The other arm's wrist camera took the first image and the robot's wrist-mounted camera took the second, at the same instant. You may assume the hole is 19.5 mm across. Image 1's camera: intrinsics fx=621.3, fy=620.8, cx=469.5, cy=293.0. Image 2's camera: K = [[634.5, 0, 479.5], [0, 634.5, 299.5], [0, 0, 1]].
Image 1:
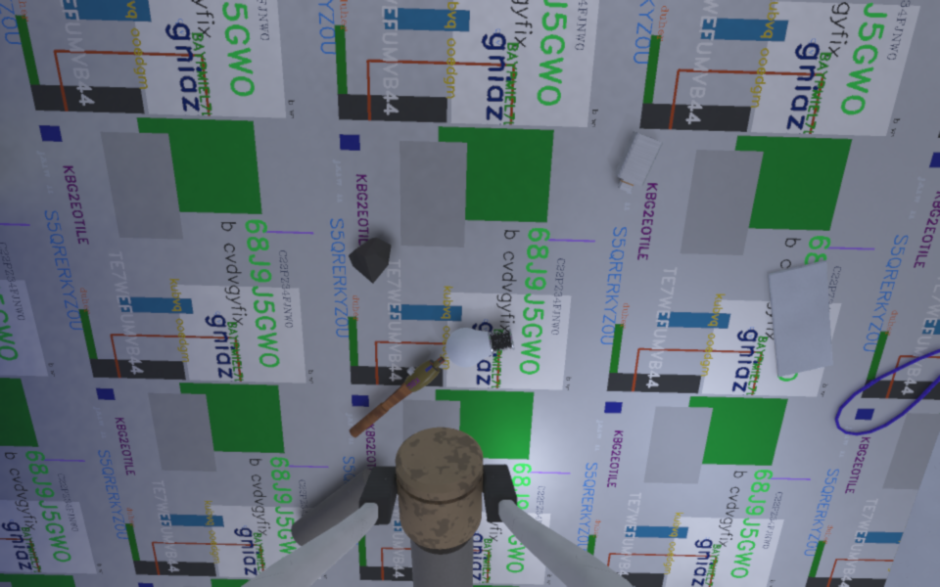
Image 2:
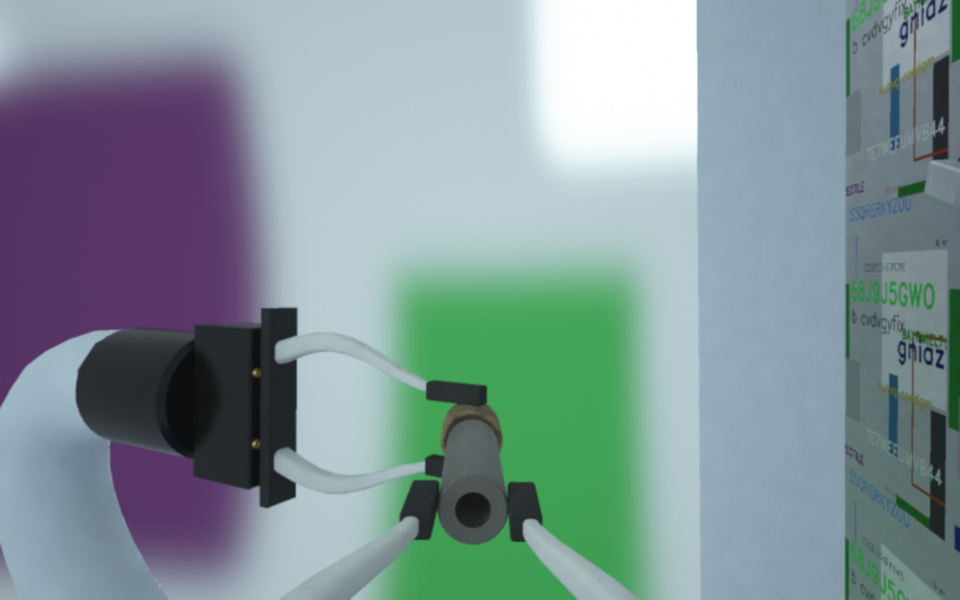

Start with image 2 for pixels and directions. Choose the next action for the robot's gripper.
It's lined up and straight, so guide it straight in.
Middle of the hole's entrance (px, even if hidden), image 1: [440, 513]
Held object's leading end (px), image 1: [441, 526]
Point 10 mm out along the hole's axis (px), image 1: [441, 535]
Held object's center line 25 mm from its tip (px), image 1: [443, 577]
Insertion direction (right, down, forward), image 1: [0.01, -0.85, -0.53]
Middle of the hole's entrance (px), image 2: [471, 440]
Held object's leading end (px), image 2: [472, 444]
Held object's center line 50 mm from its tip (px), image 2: [472, 486]
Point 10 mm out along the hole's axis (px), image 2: [471, 447]
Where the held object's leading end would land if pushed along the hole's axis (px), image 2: [472, 440]
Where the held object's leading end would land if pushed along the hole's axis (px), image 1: [441, 512]
